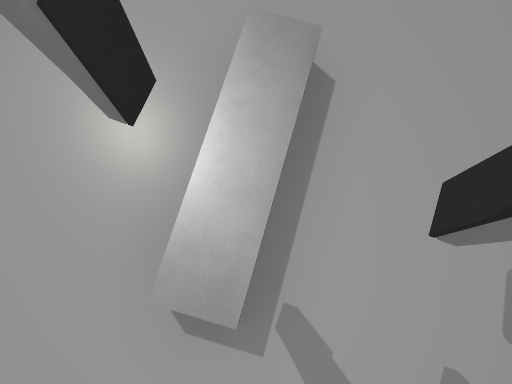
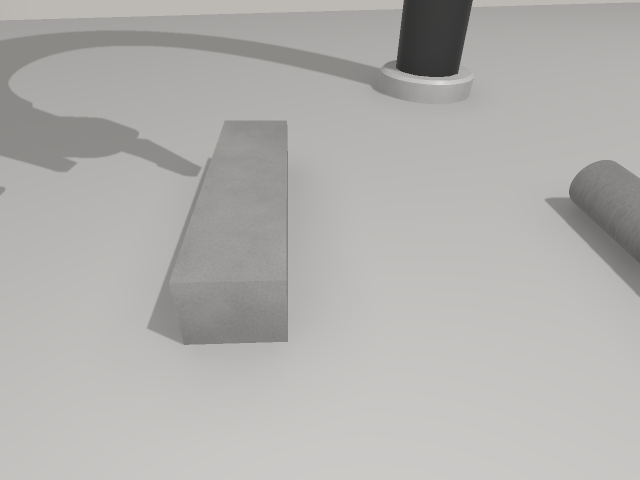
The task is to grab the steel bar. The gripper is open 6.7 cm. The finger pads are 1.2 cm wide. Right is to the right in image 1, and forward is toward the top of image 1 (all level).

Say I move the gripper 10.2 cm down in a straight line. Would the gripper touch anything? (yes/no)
yes
